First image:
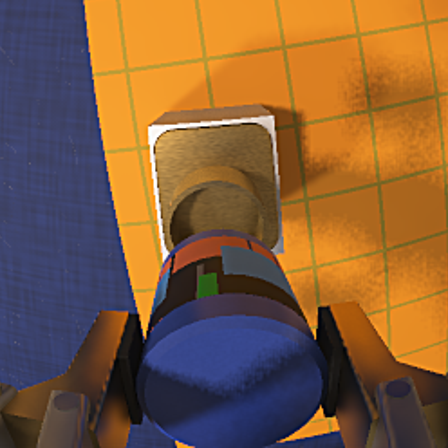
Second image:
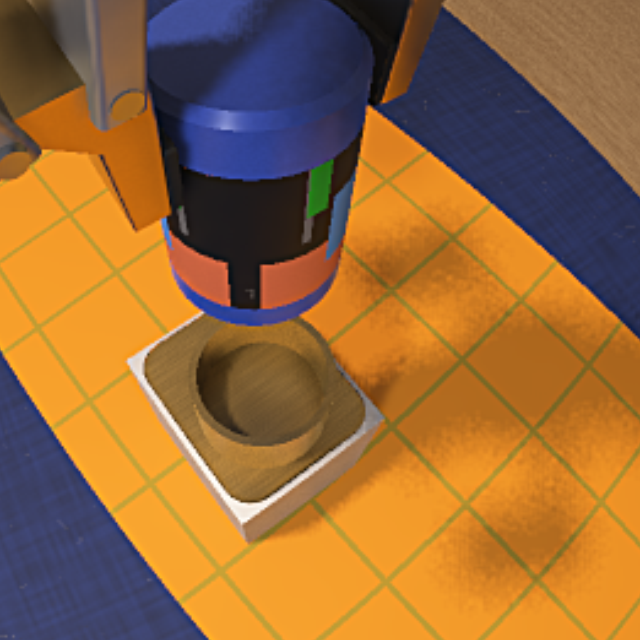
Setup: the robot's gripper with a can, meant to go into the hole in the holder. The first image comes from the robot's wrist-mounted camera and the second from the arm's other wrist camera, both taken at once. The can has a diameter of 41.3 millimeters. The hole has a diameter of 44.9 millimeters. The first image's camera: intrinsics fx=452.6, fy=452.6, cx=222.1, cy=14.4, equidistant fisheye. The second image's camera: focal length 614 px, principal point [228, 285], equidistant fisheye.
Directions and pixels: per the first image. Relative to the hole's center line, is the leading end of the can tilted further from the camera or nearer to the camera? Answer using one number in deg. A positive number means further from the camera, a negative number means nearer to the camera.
2

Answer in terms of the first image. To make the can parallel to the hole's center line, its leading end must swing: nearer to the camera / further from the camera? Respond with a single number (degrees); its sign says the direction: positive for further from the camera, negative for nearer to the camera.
-2

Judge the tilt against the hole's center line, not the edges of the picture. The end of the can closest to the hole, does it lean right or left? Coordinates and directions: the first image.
It leans left.

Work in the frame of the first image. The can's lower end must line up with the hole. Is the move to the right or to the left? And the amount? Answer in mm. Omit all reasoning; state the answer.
1.5 mm left

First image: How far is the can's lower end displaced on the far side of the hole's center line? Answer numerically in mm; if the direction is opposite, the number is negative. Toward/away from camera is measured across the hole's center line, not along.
-5.2

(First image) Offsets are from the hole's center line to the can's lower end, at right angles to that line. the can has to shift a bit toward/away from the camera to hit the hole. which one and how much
away, 5.2 mm

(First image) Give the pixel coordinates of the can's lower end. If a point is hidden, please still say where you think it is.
[221, 282]

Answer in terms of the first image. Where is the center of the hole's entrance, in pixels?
[216, 230]

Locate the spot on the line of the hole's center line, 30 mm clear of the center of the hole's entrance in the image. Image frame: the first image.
[216, 254]

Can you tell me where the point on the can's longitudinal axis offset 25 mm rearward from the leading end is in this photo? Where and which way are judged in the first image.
[225, 317]

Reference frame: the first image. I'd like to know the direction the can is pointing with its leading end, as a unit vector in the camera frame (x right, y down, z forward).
[-0.05, 0.16, 0.99]

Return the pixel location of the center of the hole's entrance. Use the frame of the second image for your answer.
[262, 374]

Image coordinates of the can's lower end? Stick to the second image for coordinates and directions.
[254, 255]

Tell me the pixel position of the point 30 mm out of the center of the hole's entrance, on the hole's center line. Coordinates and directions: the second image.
[261, 337]

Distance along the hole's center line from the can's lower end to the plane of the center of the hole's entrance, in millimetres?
67.5 mm

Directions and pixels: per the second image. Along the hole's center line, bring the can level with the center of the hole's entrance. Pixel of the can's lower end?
[258, 359]

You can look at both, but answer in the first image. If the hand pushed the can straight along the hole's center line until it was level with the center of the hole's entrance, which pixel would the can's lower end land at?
[219, 220]

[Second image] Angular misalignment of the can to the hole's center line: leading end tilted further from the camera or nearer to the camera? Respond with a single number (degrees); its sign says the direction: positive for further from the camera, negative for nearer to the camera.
-3

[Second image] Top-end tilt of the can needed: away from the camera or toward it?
The top end needs tilting 3° toward the camera.

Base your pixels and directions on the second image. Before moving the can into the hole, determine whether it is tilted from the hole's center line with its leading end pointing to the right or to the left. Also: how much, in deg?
1 degree left
